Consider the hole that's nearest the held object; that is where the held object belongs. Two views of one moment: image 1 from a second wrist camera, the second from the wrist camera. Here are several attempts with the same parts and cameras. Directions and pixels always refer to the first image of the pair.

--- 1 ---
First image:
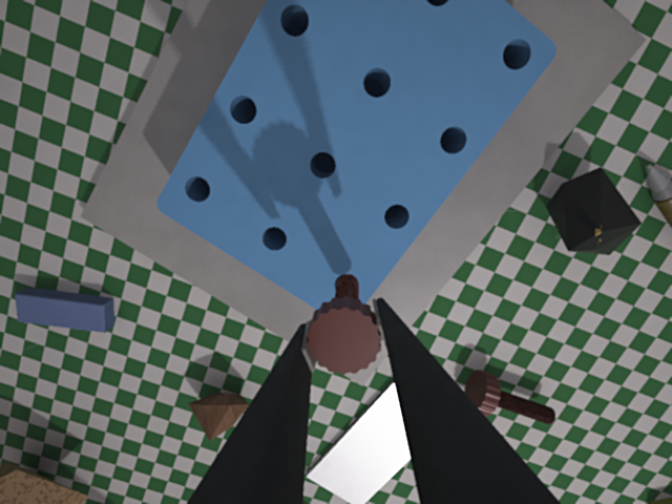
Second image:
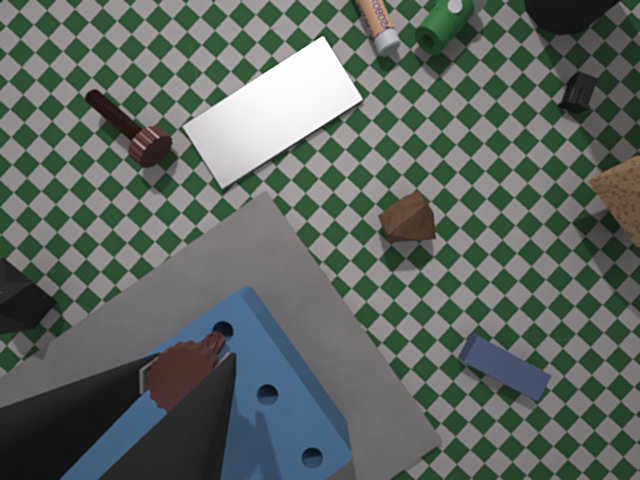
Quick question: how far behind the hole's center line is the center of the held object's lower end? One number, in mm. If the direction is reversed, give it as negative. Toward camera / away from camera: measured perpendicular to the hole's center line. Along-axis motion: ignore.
-3.2
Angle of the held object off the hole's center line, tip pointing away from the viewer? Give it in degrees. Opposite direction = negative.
-1
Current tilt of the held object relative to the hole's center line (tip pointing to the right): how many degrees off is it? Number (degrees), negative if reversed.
3
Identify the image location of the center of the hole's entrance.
(346, 285)
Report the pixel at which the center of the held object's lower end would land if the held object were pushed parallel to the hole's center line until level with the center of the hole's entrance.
(347, 278)

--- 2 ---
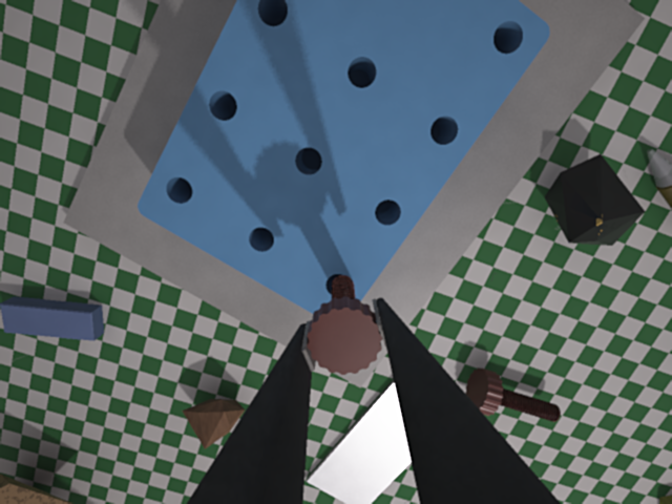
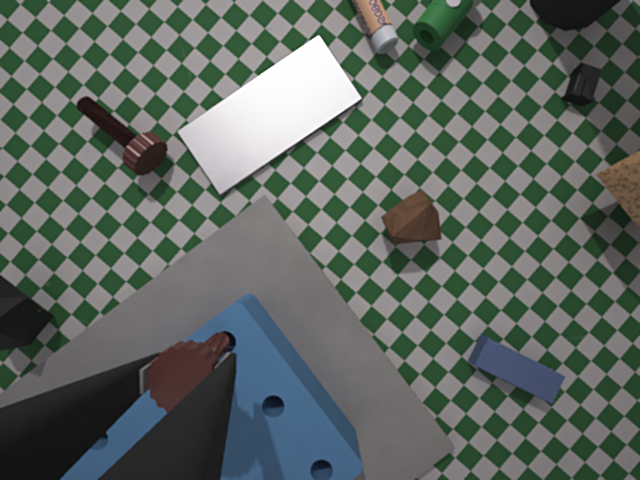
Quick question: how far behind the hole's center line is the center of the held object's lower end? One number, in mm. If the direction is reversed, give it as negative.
-0.4
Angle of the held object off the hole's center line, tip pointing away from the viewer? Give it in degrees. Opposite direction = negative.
0
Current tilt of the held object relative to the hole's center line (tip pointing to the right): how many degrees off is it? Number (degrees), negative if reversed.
0
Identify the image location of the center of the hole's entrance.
(337, 285)
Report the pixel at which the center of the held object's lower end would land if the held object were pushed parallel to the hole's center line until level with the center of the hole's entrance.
(342, 284)

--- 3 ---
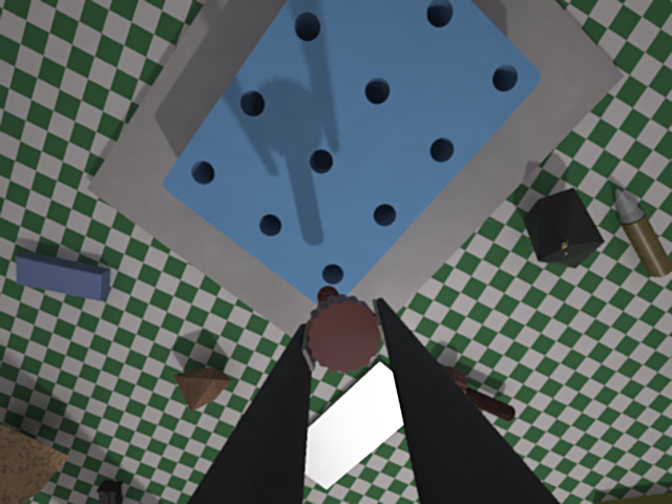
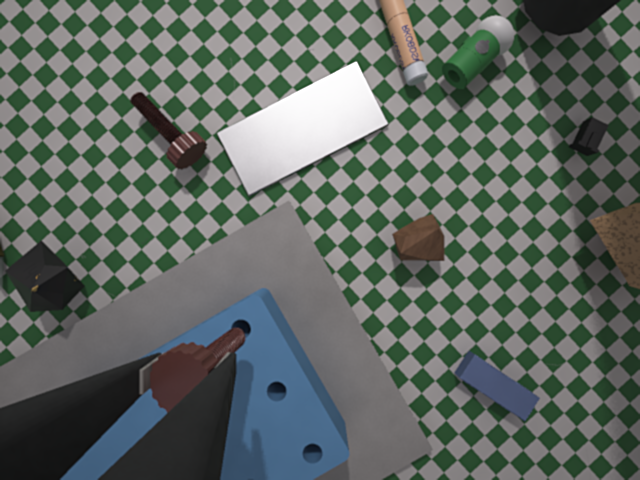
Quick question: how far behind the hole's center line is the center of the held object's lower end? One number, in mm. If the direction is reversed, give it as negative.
2.4
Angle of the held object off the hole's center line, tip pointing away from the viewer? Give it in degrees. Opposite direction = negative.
8
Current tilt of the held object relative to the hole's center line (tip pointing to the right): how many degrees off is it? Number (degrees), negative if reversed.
-8
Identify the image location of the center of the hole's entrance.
(332, 274)
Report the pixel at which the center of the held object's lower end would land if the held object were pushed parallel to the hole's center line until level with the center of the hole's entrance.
(329, 278)

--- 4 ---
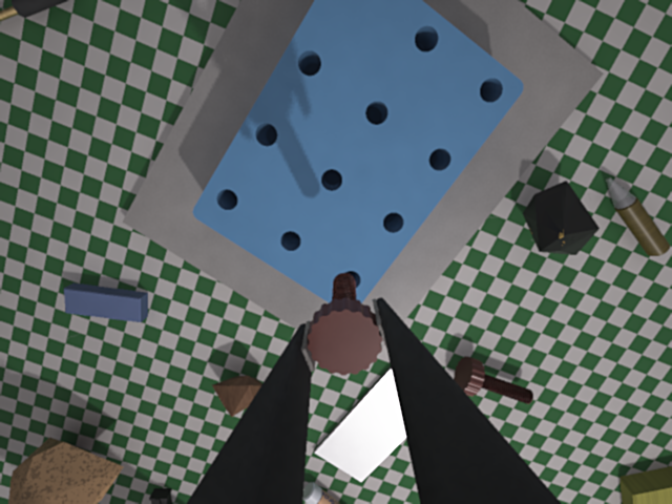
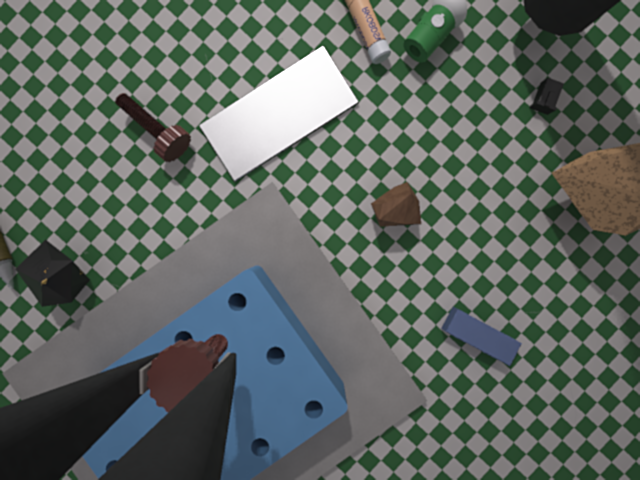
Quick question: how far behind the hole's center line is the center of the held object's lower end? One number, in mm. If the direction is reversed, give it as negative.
-12.9
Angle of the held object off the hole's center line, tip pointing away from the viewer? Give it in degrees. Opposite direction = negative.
-3
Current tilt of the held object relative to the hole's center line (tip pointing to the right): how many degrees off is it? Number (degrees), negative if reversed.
0
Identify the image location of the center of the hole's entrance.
(350, 280)
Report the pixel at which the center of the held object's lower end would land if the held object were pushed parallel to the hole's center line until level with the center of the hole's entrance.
(343, 257)

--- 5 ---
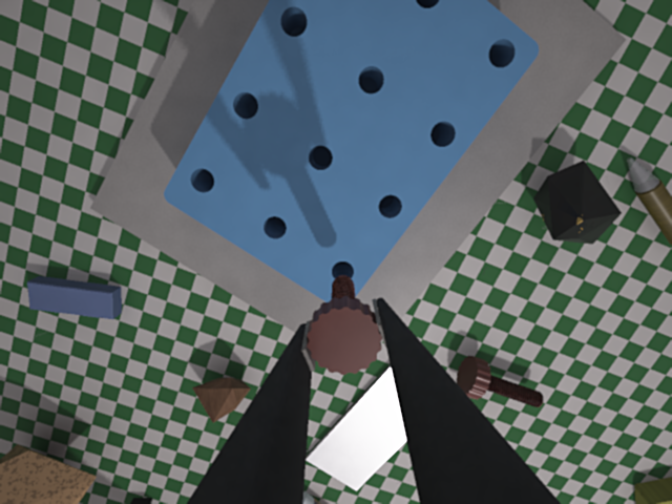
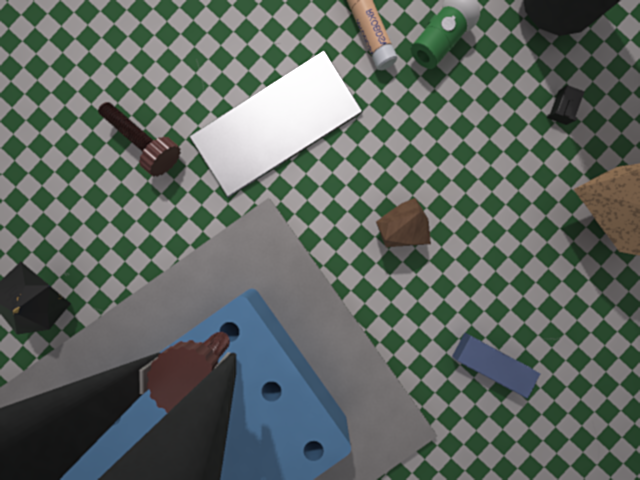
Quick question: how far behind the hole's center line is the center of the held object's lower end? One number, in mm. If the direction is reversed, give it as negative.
0.0
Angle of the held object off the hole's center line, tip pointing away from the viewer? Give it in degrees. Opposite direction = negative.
0
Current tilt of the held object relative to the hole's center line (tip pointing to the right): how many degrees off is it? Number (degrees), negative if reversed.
0
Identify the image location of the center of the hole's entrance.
(342, 271)
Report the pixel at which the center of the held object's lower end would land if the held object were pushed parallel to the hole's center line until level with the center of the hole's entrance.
(342, 271)

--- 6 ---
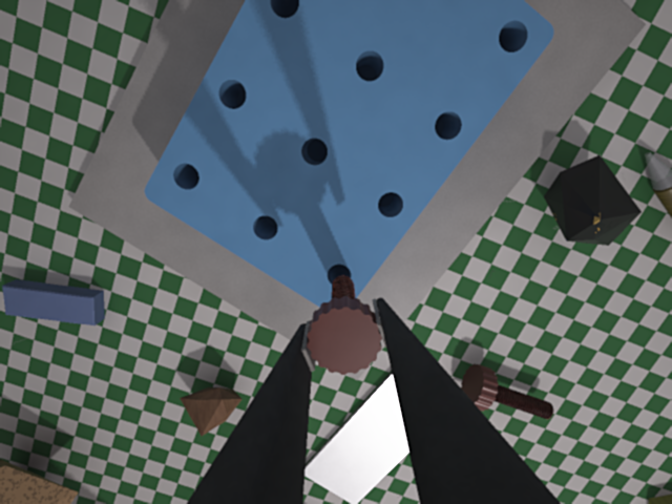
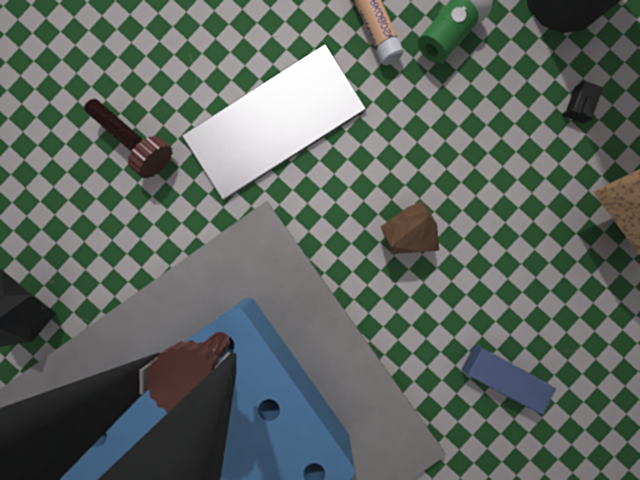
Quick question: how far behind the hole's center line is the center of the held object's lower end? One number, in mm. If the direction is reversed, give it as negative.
3.1
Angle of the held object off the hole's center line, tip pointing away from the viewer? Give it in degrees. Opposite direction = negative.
0
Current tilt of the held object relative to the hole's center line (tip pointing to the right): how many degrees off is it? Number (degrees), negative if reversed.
0
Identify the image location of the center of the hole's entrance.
(339, 275)
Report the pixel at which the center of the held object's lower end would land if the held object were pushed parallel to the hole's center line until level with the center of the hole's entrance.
(342, 281)
